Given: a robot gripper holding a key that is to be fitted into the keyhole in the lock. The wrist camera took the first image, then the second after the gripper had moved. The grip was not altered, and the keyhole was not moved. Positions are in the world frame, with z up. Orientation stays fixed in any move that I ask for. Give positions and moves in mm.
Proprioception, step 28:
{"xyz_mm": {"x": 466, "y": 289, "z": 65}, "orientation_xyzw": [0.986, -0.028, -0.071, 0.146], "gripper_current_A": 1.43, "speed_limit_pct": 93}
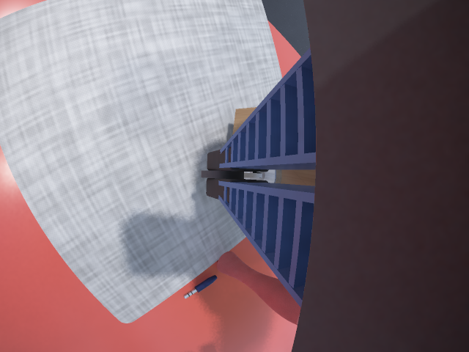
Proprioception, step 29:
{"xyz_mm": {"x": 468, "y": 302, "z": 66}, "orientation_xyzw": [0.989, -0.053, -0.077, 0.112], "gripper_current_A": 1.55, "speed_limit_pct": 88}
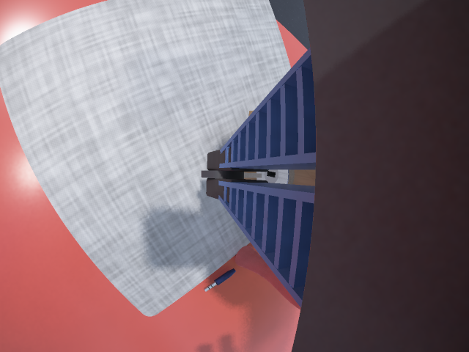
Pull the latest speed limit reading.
88%
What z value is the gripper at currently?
66 mm
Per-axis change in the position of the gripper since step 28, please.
{"x": 2, "y": 13, "z": 1}
